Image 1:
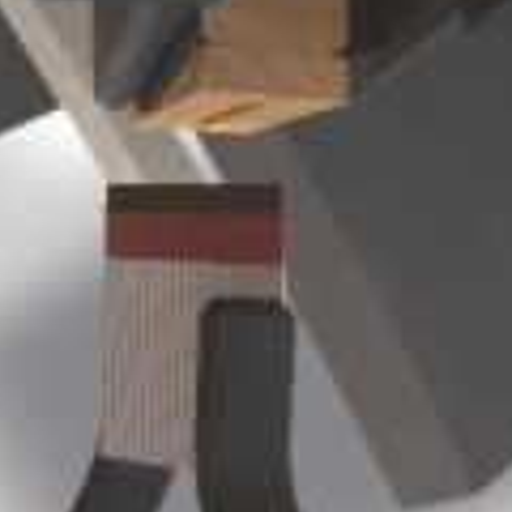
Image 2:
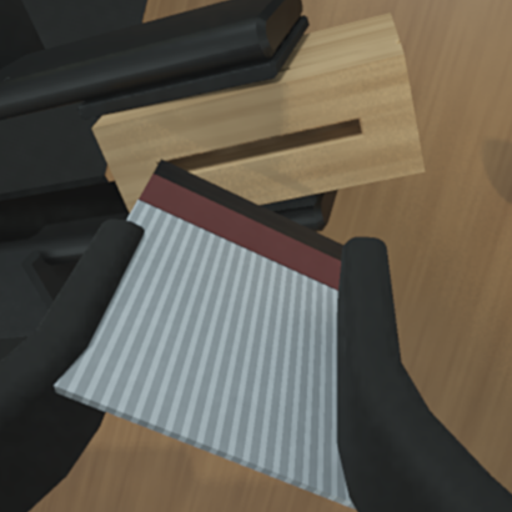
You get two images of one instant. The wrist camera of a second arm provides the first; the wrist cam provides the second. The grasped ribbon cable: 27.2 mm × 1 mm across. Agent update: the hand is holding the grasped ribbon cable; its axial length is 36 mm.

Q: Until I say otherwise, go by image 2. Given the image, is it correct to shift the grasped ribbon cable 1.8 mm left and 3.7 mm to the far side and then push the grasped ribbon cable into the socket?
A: Not yet. That move goes the wrong way. Turn the grasped ribbon cable 42.0° counterclockwise, as seen from its tail end. Shift the grasped ribbon cable 1.8 mm left and 3.7 mm to the near side. Then guide it straight in.

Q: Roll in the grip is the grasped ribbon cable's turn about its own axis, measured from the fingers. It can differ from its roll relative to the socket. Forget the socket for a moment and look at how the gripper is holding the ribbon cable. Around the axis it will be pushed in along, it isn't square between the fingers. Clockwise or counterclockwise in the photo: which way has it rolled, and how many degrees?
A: clockwise, 24.8 degrees
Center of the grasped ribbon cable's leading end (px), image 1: [193, 183]
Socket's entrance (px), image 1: [225, 115]
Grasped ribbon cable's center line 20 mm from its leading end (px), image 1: [188, 341]
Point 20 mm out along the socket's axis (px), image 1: [222, 272]
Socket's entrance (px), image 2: [258, 149]
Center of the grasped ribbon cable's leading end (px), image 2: [257, 208]
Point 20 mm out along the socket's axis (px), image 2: [237, 227]
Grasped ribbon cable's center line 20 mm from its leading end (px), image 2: [236, 309]
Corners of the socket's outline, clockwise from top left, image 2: [158, 163], [359, 119], [362, 135], [164, 178]
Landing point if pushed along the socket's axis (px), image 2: [264, 176]
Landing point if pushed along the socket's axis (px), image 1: [194, 112]

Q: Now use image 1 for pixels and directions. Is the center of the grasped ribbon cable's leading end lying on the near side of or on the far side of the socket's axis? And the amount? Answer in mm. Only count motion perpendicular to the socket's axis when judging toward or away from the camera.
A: 1.2 mm to the near side

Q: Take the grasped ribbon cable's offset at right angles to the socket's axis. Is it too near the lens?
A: Yes
